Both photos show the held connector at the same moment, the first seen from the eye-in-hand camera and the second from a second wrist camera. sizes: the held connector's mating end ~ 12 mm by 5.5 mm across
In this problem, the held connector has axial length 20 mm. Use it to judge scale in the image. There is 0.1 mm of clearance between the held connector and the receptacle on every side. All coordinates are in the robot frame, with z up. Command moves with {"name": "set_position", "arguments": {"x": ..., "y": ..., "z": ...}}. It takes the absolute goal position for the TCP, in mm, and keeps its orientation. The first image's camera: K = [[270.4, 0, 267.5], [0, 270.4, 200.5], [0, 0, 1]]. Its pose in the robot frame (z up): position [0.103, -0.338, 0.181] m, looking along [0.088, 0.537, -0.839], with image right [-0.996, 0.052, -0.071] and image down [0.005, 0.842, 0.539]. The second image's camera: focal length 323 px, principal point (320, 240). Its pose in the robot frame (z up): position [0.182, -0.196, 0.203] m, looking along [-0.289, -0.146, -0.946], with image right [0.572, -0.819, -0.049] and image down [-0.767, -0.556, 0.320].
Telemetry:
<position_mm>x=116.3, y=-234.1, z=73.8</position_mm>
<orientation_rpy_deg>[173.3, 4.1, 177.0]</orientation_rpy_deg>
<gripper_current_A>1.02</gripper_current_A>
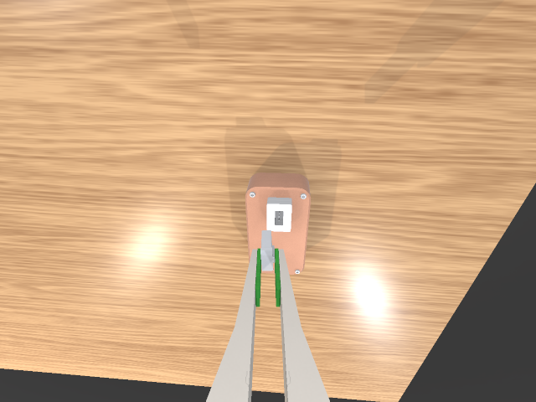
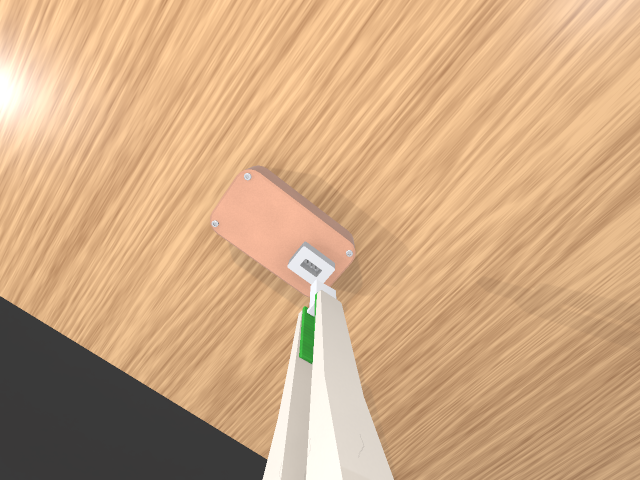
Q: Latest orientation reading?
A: [173.3, 4.1, 177.0]
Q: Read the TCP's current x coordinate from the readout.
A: 116.3 mm
